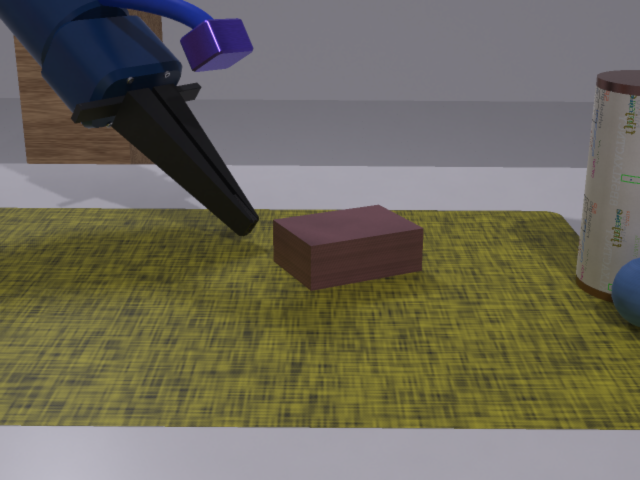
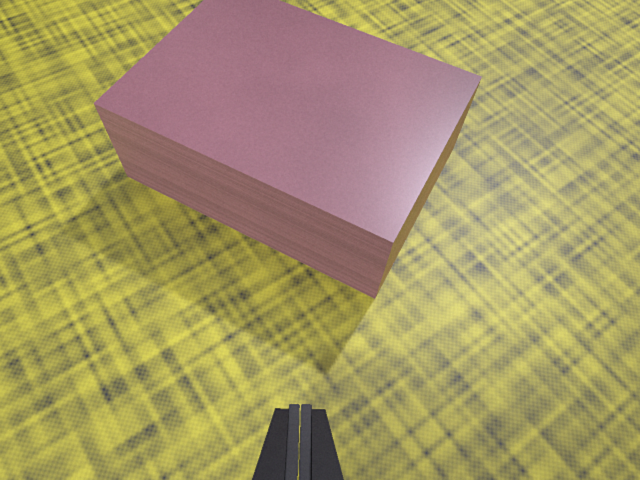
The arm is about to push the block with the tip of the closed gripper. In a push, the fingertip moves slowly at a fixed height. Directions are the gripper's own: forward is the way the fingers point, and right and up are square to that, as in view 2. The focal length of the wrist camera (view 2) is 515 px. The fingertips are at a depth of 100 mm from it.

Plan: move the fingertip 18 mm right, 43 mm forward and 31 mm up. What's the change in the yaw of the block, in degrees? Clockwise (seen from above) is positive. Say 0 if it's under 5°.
-20

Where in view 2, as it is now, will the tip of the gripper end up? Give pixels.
(377, 210)

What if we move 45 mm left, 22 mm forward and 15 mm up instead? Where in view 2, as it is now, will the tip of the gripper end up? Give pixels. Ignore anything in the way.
(97, 304)
